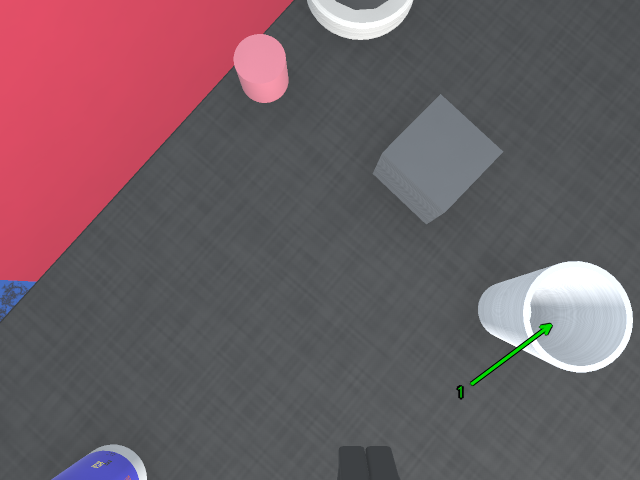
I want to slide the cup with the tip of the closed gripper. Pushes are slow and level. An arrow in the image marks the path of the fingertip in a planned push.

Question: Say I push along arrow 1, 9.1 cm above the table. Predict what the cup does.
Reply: It starts to tip over.
